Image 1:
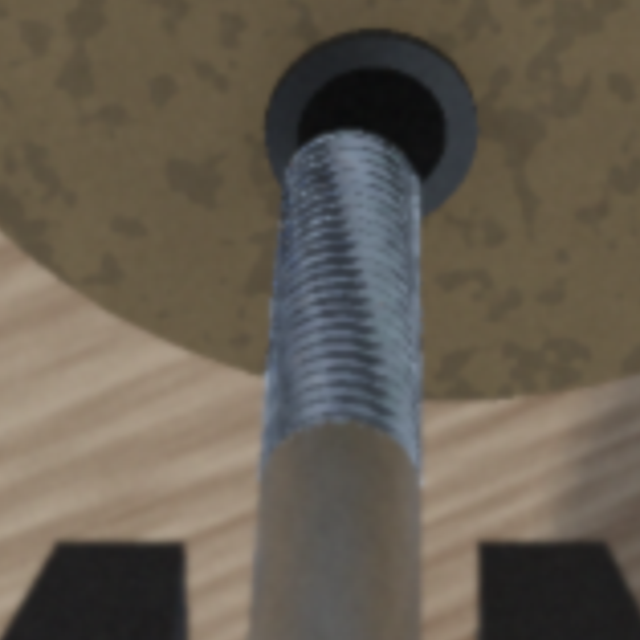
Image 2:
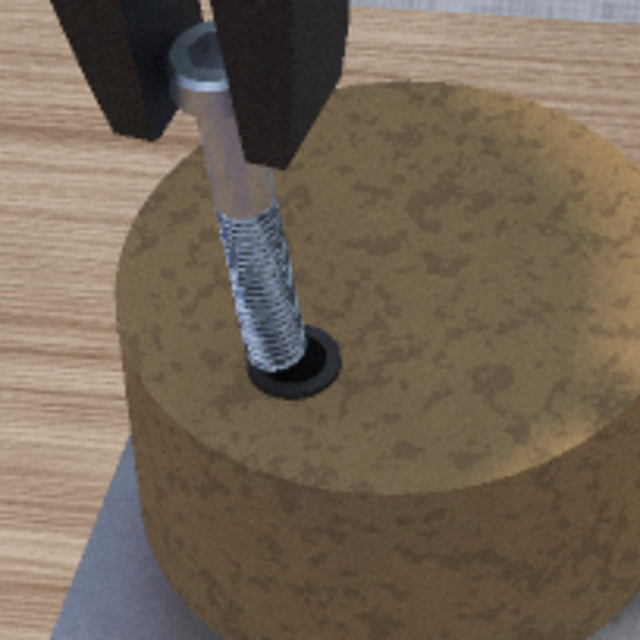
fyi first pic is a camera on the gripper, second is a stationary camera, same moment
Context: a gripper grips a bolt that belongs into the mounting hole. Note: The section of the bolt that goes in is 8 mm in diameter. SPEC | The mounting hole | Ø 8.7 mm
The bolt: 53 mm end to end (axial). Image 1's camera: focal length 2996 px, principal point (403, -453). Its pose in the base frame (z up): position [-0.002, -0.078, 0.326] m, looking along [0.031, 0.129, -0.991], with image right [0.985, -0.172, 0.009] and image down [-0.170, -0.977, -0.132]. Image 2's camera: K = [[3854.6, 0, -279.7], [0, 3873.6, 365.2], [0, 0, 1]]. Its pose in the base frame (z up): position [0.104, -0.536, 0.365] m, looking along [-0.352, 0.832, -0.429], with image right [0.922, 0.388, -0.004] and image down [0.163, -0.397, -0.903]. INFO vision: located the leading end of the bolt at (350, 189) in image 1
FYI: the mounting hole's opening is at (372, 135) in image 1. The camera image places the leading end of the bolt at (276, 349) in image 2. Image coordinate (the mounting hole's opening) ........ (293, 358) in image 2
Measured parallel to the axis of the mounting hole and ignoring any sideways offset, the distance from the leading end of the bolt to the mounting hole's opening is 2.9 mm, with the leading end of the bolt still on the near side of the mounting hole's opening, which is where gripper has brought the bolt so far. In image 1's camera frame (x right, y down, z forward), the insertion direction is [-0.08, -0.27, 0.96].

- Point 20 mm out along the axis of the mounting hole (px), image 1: (398, 316)
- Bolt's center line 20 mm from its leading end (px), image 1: (343, 389)
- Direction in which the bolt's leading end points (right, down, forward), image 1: [0.00, -0.30, 0.95]
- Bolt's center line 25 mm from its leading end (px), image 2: (248, 215)
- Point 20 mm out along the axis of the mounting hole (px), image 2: (285, 252)
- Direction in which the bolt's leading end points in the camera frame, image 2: [0.24, 0.67, 0.71]
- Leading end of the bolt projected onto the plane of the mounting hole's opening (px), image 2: (277, 365)
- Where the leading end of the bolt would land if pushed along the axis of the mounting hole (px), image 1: (347, 164)
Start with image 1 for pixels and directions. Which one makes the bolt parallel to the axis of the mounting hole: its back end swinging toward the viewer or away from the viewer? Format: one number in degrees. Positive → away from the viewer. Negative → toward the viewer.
-1.0
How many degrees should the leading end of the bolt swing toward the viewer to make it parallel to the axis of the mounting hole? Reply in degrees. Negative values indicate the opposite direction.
-1.0
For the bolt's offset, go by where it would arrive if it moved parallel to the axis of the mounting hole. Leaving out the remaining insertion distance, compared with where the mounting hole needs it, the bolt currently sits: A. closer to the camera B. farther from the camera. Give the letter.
B
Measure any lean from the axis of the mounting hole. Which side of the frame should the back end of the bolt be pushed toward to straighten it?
Right
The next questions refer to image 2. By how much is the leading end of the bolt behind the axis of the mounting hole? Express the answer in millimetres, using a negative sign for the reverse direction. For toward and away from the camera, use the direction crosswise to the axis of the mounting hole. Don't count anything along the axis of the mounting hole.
-0.9
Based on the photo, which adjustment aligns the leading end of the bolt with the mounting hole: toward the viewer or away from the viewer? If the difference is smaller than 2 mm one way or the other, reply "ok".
ok
